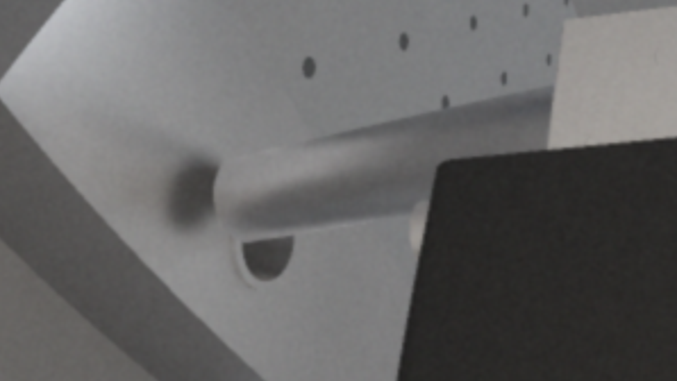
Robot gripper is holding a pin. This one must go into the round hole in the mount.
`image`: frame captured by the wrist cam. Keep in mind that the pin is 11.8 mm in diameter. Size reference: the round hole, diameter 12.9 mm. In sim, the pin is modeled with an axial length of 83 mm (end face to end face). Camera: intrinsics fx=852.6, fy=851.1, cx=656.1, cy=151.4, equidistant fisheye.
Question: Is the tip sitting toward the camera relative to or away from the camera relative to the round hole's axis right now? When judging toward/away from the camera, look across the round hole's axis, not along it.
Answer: Toward
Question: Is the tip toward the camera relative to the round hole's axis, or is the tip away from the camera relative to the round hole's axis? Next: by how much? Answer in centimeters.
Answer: Toward, 1.1 cm
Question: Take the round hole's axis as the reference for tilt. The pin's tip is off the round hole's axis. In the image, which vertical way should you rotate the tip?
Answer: Up
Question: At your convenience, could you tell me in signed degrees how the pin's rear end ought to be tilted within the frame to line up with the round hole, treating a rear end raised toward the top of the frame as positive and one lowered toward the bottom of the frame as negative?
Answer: -12°
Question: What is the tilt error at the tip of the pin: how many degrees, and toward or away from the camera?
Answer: 3° away from the camera
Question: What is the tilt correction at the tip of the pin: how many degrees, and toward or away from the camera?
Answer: 3° toward the camera
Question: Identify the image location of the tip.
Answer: [243, 199]
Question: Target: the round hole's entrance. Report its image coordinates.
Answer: [269, 239]
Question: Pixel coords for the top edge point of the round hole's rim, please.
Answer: [273, 197]
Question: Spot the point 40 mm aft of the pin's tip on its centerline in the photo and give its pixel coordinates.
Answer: [493, 149]
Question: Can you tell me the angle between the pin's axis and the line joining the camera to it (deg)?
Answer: 47 degrees
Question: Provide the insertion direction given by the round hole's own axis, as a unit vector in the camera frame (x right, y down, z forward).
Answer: [-0.97, -0.05, 0.24]
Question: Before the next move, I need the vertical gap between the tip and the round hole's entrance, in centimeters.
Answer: 0.4 cm
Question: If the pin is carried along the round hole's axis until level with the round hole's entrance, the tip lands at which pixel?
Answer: [224, 197]
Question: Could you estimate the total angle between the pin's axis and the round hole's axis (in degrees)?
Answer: 13 degrees
